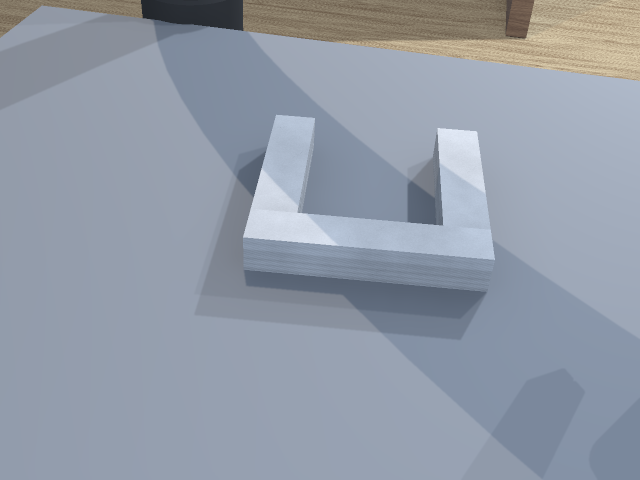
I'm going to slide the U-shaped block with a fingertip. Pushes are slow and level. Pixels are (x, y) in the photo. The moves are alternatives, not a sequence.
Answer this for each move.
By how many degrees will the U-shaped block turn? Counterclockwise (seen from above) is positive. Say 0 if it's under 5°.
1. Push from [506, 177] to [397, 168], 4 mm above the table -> 23
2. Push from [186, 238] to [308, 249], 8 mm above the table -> 14
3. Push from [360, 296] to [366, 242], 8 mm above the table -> 0
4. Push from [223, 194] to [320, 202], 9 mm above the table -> 0
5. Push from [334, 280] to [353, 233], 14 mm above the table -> 0
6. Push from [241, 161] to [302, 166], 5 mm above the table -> -10
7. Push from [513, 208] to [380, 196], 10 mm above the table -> 11
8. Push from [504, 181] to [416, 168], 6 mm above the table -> 19
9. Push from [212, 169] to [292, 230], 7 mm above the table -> 17
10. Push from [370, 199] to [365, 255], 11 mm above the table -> 0
